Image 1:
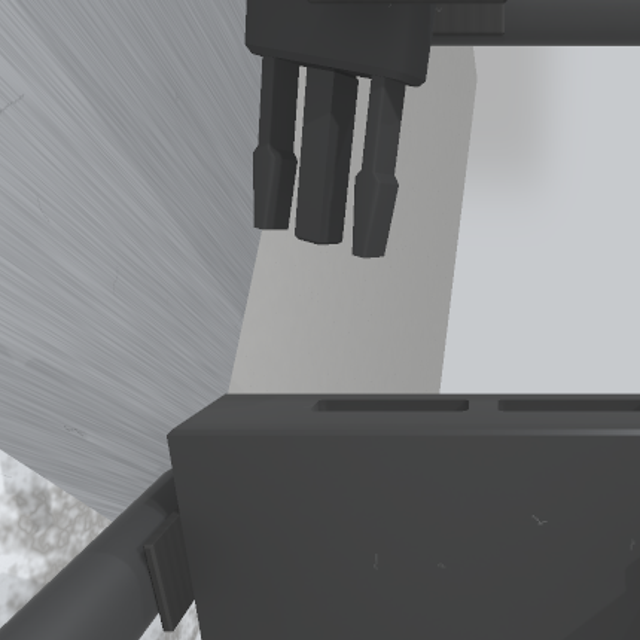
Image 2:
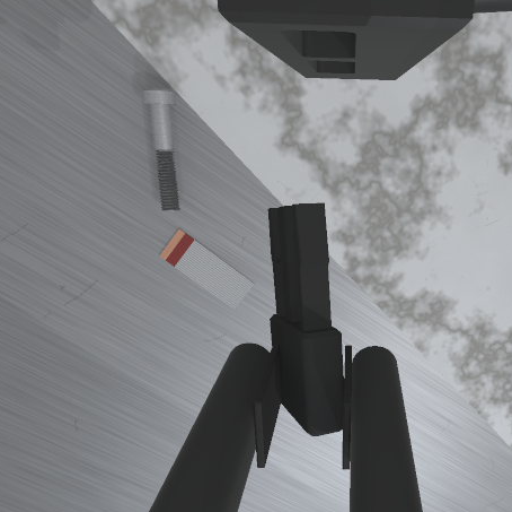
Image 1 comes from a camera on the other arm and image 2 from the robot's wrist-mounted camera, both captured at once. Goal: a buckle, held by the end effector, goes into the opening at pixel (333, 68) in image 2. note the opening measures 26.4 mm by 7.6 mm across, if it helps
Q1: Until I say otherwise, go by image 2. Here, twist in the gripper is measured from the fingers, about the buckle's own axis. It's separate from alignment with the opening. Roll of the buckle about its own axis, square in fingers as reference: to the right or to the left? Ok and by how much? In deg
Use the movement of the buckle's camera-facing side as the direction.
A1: Right, 23°
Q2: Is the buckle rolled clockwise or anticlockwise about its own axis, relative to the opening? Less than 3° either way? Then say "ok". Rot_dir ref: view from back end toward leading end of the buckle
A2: Clockwise
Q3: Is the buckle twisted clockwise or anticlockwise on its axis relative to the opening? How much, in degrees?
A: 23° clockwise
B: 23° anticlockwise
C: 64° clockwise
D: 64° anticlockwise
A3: A
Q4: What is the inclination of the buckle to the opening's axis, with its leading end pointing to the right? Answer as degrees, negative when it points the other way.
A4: -3
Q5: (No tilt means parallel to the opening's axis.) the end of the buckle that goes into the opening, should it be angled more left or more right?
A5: right
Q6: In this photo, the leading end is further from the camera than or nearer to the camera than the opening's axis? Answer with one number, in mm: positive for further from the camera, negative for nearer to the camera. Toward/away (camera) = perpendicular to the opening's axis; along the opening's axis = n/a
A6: 13
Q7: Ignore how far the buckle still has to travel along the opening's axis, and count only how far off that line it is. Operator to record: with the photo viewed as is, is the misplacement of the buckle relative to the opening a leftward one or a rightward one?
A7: Leftward
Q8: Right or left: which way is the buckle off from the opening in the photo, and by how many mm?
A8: Left, 8 mm
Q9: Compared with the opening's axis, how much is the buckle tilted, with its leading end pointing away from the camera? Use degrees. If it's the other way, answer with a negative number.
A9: 11
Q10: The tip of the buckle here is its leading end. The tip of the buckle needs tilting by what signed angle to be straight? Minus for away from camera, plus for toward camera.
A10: +11°
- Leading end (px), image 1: (318, 241)
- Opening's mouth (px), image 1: (391, 405)
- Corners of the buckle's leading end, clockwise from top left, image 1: (252, 227), (278, 226), (385, 256), (363, 258)
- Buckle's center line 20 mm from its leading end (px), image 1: (329, 112)
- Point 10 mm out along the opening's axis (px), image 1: (388, 346)
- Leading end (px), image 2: (294, 205)
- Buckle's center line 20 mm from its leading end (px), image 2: (300, 295)
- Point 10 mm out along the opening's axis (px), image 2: (333, 129)
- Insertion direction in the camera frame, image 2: [0.03, -0.91, -0.41]
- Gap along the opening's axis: 26 mm
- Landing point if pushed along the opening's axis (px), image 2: (291, 71)
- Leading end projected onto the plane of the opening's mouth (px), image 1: (330, 391)
